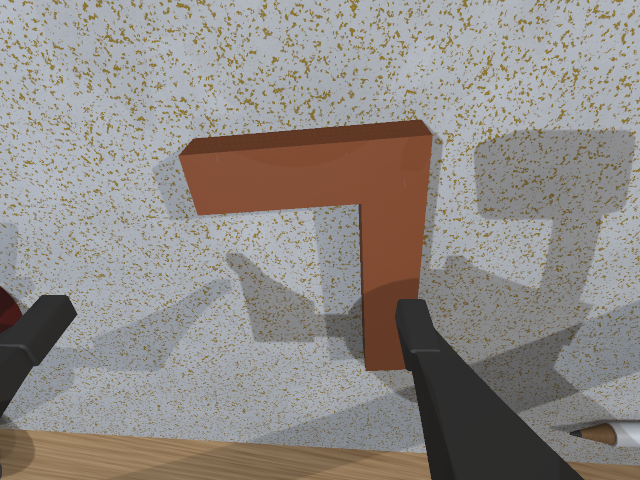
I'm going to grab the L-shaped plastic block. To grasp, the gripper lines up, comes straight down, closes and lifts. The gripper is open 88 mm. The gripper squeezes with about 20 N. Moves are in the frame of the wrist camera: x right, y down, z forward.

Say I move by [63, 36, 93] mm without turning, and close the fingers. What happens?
It's held firmly, and lifts cleanly.

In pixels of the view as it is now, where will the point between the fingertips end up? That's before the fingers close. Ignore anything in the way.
[394, 342]
